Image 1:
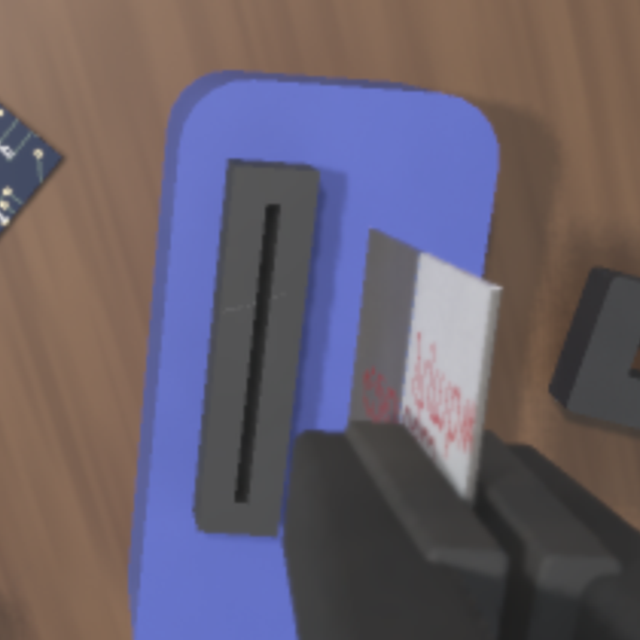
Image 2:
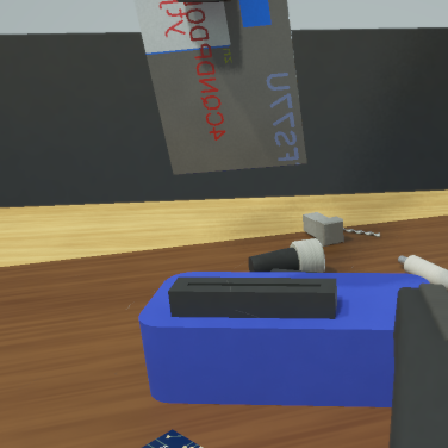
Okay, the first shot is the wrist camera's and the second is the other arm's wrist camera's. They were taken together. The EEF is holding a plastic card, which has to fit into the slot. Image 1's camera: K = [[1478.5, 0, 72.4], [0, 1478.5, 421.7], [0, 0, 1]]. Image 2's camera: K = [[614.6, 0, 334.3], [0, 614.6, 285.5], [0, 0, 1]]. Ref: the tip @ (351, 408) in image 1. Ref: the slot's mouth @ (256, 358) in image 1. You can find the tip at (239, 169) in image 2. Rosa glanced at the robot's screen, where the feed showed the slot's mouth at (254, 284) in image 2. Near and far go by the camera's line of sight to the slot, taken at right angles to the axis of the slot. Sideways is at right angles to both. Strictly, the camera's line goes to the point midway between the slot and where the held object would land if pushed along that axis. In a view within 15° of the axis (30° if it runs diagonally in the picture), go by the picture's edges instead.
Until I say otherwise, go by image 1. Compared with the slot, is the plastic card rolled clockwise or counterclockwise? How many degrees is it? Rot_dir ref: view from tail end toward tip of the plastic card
0 degrees
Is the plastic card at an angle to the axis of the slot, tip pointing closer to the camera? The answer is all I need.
No
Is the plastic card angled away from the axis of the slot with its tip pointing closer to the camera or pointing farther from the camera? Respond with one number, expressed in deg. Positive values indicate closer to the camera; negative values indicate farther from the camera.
-6
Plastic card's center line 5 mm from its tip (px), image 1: (355, 414)
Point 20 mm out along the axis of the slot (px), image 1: (271, 386)
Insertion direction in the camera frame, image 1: [0.00, -0.28, 0.96]
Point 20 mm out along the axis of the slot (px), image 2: (250, 239)
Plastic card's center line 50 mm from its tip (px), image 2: (216, 34)
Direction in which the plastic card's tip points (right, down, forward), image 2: [0.10, 0.88, 0.46]
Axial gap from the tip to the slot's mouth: 46 mm
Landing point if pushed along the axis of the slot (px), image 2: (247, 276)
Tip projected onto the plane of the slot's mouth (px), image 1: (304, 339)
